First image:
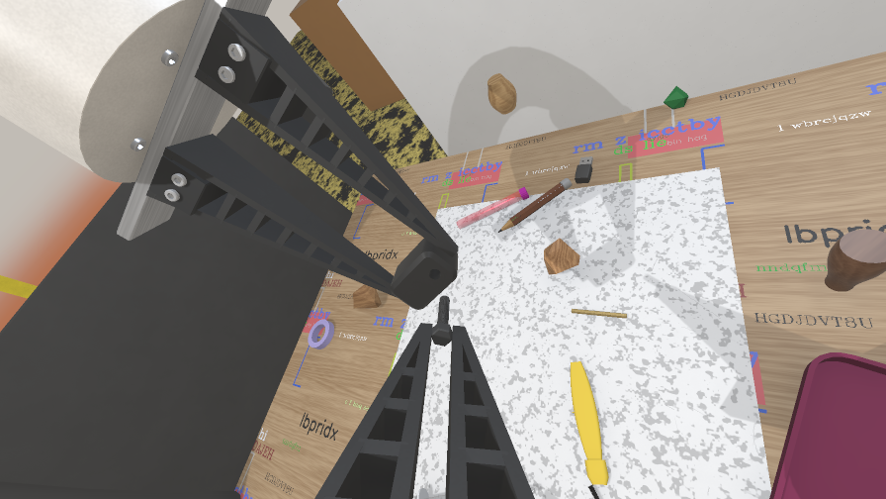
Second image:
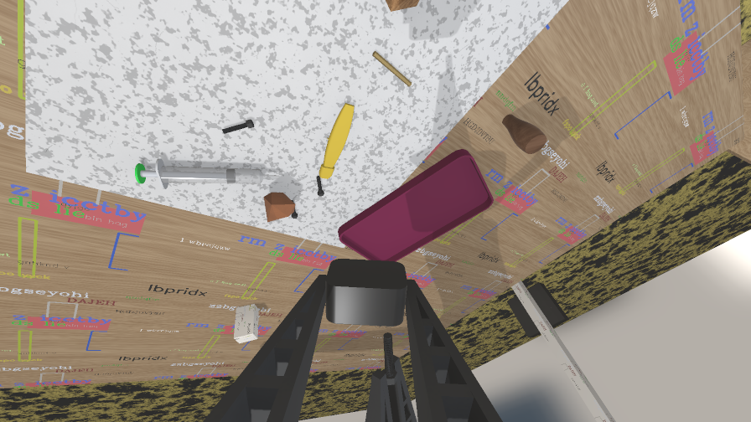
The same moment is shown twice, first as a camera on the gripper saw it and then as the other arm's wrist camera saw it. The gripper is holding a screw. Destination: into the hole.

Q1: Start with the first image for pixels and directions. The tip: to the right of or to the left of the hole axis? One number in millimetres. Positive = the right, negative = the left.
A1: 5
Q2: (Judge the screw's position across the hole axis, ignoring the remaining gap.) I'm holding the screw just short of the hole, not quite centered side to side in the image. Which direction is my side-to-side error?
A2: Rightward.
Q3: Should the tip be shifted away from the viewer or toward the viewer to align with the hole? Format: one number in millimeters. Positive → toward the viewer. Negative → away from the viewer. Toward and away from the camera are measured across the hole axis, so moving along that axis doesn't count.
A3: 0
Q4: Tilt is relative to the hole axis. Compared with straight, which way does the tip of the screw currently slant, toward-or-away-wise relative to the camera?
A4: Away from the camera
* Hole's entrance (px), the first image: [435, 274]
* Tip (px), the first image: [444, 299]
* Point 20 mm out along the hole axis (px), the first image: [430, 303]
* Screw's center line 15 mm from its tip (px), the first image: [442, 321]
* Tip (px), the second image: [387, 335]
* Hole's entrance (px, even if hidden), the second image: [384, 311]
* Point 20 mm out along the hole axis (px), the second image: [381, 349]
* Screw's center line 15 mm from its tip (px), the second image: [389, 363]
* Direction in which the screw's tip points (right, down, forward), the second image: [-0.05, -0.96, -0.27]
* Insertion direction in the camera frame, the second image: [0.06, -0.94, -0.34]
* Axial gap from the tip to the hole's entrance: 16 mm
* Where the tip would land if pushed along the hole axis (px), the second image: [390, 304]
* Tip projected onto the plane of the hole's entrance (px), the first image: [446, 276]
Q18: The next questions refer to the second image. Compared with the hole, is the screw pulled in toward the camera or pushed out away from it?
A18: Pushed out
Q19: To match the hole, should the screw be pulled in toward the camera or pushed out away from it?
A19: Pulled in
